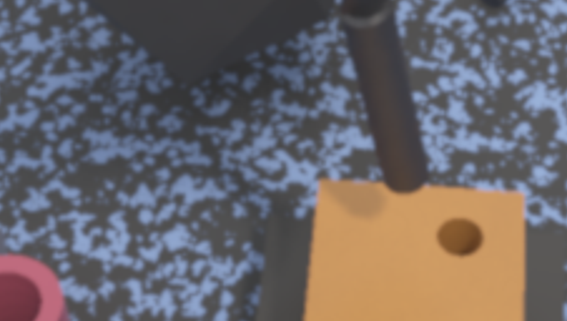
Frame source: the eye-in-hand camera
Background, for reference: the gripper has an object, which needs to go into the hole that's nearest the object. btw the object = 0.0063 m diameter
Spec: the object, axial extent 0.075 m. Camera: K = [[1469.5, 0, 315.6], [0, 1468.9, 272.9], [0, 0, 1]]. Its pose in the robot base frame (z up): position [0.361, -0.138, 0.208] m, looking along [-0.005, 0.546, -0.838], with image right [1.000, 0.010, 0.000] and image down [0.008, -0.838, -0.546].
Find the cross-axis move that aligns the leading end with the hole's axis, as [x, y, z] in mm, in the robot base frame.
[8.6, 2.5, 0.0]
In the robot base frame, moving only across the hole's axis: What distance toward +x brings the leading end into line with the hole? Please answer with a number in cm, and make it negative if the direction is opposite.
0.86
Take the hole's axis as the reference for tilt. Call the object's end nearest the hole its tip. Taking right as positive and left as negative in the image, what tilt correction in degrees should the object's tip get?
-11°
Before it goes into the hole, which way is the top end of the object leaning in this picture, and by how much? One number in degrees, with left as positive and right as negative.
11°
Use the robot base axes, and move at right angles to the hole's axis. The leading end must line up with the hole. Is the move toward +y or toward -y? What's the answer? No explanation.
+y
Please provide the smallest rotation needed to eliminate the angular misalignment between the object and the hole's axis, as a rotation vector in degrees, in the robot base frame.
[0, 11, 0]
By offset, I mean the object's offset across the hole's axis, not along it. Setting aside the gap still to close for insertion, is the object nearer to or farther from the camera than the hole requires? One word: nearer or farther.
nearer
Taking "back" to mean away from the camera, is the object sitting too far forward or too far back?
too far forward
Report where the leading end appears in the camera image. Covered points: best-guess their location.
[406, 177]
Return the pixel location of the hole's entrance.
[460, 237]
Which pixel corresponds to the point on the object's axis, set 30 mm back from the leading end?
[370, 24]
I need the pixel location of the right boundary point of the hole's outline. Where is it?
[483, 239]
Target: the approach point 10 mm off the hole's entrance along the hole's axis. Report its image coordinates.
[466, 195]
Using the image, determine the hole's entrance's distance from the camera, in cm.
21.1 cm
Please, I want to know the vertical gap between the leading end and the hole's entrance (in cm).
1.72 cm
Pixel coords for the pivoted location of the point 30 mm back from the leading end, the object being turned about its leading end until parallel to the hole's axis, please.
[420, 21]
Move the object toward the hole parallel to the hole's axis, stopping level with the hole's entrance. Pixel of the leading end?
[400, 250]
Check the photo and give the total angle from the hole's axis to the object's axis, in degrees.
11°
